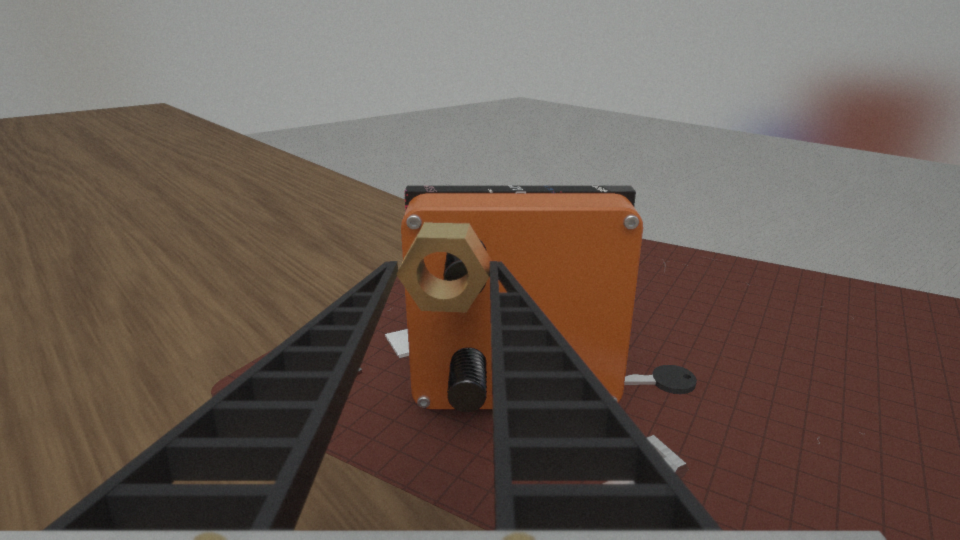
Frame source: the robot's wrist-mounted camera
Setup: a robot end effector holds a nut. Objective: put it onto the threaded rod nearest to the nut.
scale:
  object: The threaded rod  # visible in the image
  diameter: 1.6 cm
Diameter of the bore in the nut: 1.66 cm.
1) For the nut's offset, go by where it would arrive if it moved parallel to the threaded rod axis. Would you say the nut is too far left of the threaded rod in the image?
Yes

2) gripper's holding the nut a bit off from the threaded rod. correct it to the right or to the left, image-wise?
to the right

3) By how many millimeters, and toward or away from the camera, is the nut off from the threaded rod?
11 mm toward the camera.

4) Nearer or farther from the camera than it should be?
nearer

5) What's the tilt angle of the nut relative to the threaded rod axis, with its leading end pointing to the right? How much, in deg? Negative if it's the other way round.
4

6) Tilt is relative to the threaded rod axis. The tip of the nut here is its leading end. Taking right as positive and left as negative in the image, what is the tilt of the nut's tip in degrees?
4°

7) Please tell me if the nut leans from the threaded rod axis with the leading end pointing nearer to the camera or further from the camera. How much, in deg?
Nearer, 1 degree
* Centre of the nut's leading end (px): [447, 258]
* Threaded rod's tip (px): [464, 279]
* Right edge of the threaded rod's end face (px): [485, 282]
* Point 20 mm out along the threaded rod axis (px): [462, 306]
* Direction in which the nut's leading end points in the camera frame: [0.07, -0.43, 0.90]
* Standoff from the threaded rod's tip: 8 mm
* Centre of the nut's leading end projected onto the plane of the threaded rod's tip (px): [449, 249]
